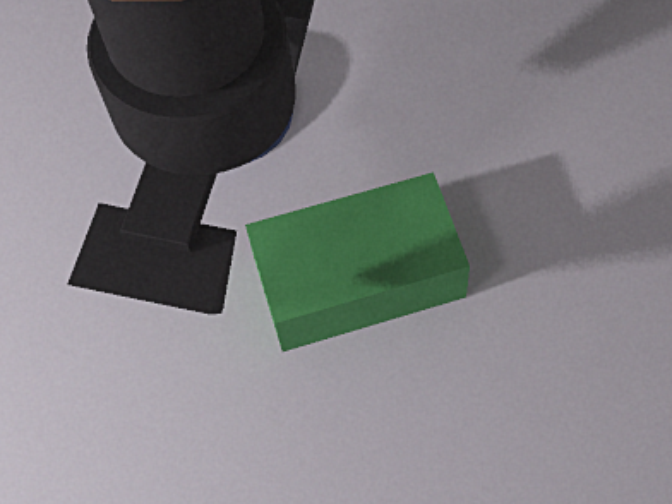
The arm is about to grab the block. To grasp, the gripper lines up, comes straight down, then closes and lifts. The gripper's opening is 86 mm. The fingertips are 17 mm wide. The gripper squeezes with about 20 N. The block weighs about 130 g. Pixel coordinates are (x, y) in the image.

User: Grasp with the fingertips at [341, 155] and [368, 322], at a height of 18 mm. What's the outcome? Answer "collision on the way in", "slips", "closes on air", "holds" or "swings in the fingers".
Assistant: holds
